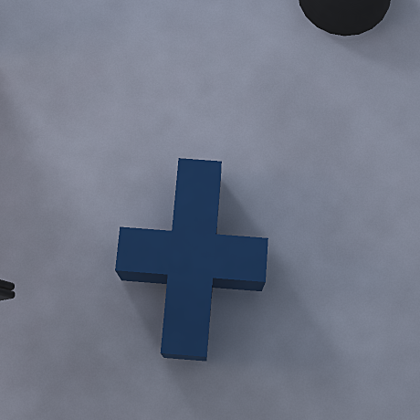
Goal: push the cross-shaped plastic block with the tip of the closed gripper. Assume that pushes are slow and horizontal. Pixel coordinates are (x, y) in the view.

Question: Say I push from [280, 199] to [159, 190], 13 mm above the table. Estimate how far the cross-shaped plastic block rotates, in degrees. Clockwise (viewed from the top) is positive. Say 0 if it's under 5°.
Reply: -46
